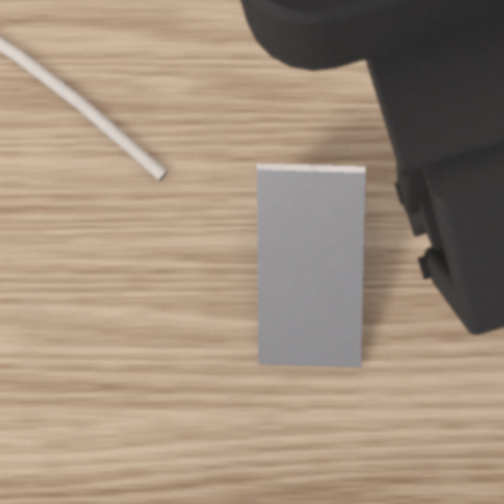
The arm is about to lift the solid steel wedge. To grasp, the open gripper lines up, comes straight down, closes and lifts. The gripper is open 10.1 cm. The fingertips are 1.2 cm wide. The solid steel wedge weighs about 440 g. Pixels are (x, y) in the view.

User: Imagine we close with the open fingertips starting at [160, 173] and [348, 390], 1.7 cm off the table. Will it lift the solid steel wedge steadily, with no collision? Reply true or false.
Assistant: false
